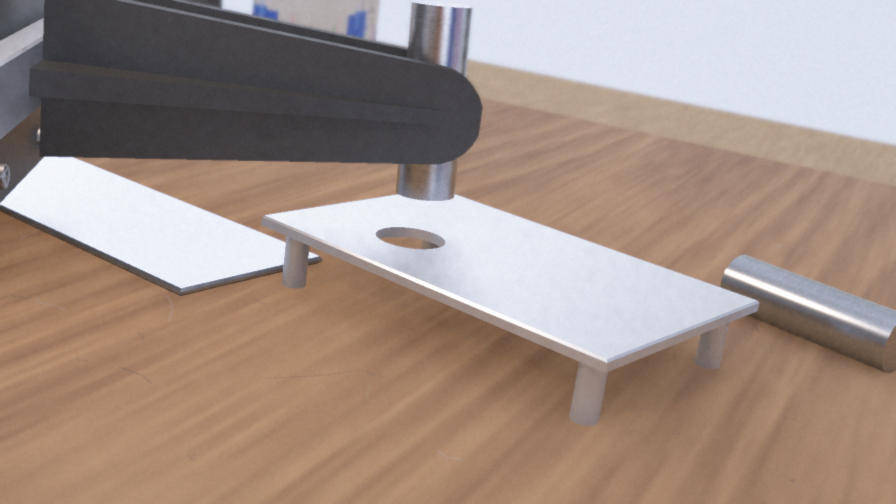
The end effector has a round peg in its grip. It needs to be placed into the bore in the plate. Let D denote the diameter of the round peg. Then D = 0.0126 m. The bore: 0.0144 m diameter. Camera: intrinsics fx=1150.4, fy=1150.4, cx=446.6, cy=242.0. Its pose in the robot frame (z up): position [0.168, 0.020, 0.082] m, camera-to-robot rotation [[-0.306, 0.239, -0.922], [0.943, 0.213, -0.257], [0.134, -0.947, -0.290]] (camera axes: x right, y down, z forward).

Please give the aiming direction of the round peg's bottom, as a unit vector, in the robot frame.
[0.02, 0.05, -1.00]

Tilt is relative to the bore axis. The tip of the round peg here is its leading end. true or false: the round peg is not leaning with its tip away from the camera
true

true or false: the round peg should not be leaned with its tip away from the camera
false

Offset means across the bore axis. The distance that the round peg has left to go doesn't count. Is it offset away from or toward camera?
Away

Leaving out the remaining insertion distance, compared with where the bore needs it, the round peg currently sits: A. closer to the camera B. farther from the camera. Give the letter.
B

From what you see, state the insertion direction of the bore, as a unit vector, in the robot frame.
[0.00, 0.00, -1.00]

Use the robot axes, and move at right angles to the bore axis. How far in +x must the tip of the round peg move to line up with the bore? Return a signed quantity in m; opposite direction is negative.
0.014

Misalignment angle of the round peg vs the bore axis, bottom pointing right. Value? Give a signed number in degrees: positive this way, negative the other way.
2

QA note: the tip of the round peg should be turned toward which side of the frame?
Left

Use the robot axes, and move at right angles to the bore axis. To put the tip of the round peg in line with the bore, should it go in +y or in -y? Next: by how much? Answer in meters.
0.003 m +y

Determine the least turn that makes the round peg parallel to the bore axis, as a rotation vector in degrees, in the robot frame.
[-3, 1, 0]

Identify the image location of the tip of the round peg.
x=425, y=193

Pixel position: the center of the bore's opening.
x=410, y=237

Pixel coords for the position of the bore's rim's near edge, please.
x=409, y=248

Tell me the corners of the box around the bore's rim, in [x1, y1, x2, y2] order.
[375, 226, 445, 249]

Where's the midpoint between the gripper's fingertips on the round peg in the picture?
x=474, y=112

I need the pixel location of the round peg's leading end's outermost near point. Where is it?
x=424, y=200

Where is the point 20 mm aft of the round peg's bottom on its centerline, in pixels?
x=433, y=101

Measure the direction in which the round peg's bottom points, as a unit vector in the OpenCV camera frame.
[-0.09, 0.96, 0.26]

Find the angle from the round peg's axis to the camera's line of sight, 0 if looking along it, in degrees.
77

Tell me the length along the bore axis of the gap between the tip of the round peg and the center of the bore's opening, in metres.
0.006

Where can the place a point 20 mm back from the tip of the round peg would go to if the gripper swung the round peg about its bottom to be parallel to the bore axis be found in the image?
x=437, y=102

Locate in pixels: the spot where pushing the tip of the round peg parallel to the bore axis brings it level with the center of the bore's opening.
x=421, y=219

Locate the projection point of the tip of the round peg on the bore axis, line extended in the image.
x=414, y=210
